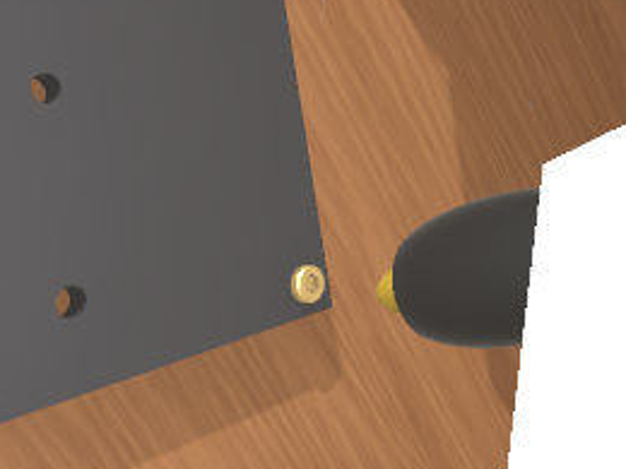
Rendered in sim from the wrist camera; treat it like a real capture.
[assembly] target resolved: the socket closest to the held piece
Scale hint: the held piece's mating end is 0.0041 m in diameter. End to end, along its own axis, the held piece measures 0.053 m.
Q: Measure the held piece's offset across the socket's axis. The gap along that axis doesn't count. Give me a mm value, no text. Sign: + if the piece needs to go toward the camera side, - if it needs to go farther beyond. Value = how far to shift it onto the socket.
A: 0.8

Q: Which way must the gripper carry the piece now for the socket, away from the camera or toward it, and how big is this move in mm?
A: Toward the camera, 0.8 mm.

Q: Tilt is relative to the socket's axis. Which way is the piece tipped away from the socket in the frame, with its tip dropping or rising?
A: dropping

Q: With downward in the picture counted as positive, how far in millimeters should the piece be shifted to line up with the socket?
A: +0.9 mm

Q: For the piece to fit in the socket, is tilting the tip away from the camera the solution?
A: No

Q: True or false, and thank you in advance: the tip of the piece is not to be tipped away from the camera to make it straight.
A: True

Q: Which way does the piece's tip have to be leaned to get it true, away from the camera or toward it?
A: Toward
